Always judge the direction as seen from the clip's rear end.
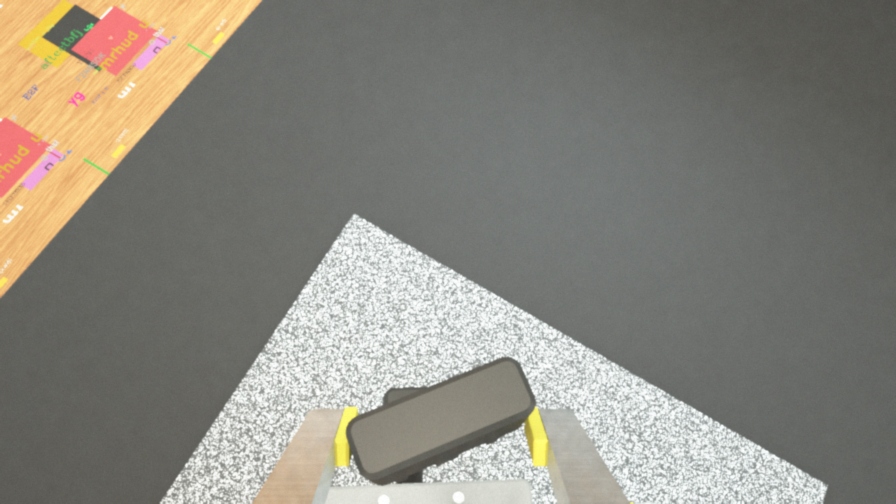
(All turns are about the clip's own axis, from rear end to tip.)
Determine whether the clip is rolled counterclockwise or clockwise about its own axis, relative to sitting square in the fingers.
Counterclockwise
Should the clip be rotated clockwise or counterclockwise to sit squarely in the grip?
Clockwise
